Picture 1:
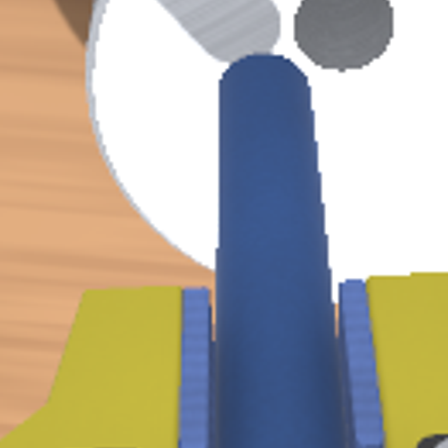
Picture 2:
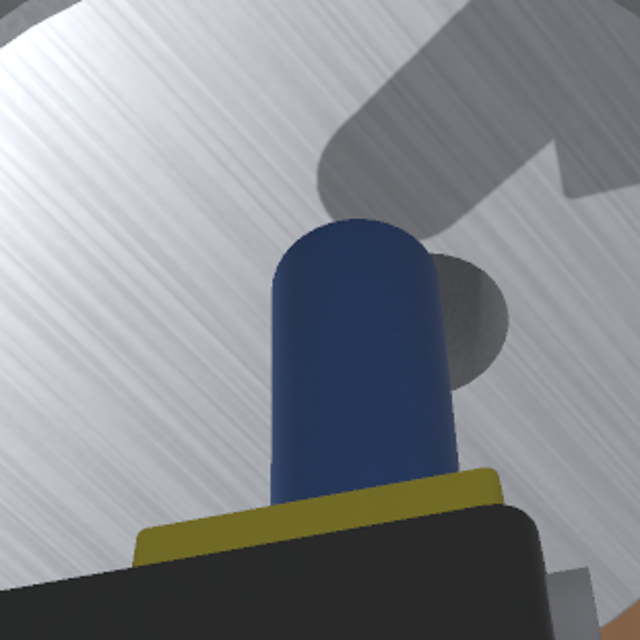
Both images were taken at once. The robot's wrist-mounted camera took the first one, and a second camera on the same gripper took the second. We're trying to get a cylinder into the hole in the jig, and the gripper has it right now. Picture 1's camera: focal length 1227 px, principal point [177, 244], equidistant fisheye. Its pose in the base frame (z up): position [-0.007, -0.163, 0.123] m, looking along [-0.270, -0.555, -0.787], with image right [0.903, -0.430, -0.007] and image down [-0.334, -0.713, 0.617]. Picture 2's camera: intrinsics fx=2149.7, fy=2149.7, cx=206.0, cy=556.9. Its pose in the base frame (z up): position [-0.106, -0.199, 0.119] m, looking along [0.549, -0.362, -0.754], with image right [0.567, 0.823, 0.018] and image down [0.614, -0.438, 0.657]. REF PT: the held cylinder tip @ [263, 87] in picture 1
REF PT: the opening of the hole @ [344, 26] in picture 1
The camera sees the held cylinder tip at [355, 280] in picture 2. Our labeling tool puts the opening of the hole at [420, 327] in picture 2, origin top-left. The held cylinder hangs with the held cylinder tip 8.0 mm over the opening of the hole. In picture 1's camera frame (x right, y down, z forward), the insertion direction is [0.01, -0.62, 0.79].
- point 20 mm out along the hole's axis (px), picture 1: [363, 111]
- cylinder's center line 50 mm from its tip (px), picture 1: [279, 398]
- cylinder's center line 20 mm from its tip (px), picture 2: [364, 460]
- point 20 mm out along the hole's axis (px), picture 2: [448, 499]
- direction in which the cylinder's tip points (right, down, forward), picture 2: [0.03, -0.65, 0.76]
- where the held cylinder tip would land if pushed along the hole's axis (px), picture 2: [347, 217]
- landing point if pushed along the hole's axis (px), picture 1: [260, 54]

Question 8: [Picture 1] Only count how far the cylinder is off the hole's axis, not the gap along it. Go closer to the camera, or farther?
Closer.

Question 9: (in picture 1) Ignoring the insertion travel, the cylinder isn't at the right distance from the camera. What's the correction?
Bring it closer to the camera.

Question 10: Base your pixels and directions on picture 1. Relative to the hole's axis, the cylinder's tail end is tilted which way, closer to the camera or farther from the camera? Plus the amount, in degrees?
farther, 2.1 degrees

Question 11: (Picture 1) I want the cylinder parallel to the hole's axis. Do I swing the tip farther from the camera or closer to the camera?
farther

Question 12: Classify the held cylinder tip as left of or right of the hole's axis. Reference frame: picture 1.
left

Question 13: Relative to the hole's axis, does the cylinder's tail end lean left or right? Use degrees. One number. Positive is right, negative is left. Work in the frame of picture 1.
-1.5

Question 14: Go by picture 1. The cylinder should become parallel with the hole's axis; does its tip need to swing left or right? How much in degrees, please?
left, 1.5 degrees
